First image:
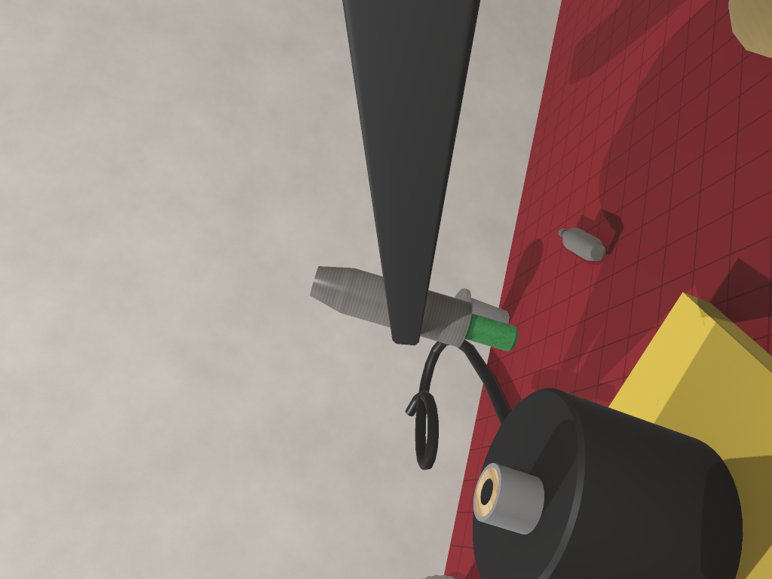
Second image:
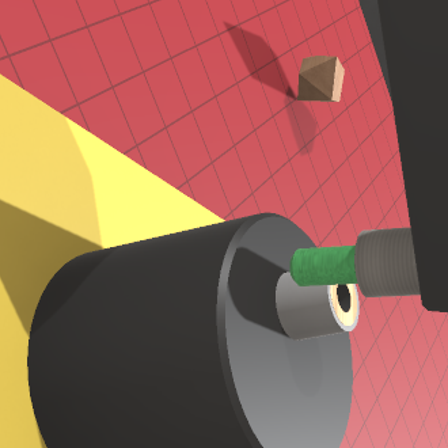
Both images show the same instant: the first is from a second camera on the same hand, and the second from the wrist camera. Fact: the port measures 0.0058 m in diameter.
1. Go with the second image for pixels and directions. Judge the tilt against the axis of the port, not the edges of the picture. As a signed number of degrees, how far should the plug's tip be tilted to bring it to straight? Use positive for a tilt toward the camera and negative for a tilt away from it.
-4°
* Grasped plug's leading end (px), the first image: (514, 339)
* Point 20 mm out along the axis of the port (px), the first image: (402, 465)

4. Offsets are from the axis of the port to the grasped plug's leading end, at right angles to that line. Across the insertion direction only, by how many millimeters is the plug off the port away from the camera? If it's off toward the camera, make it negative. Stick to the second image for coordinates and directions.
-33.0 mm
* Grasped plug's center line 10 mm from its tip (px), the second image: (359, 264)
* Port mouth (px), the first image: (486, 491)
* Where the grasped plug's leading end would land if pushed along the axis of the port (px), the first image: (549, 352)
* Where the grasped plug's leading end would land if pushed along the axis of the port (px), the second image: (246, 277)
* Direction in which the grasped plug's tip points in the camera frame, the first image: [0.96, 0.28, 0.07]
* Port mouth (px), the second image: (343, 296)
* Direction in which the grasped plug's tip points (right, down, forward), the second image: [-0.96, 0.06, 0.28]

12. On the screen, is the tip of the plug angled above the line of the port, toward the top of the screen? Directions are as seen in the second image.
Yes

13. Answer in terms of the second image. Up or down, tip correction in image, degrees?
Down 7°
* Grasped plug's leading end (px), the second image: (294, 267)
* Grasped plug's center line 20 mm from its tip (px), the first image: (422, 312)
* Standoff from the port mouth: 8.2 mm

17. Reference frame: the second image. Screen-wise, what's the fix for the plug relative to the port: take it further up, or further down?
Take it further down on the screen.

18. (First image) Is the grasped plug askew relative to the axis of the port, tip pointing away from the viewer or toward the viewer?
Toward

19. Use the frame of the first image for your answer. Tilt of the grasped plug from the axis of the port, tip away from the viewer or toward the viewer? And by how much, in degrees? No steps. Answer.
8° toward

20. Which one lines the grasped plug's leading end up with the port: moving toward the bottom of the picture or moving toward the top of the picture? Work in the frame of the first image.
Down

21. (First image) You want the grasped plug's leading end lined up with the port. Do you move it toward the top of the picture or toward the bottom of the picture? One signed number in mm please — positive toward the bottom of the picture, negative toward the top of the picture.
32.2

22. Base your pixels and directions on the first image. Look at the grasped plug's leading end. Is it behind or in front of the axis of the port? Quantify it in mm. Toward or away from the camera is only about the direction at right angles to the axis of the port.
9.4 mm in front
